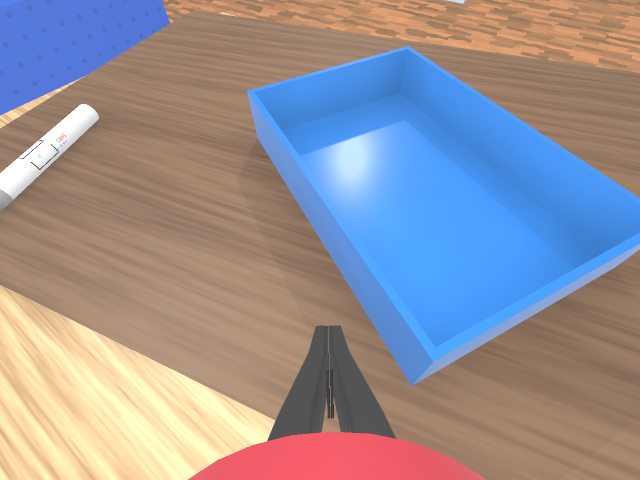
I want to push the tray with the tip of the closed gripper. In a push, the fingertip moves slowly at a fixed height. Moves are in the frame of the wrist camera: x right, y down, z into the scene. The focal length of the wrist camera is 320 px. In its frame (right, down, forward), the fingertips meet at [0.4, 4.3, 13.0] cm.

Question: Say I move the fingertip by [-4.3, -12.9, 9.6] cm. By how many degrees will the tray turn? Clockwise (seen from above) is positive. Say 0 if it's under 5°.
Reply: 0

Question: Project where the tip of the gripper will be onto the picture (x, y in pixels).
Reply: [263, 117]
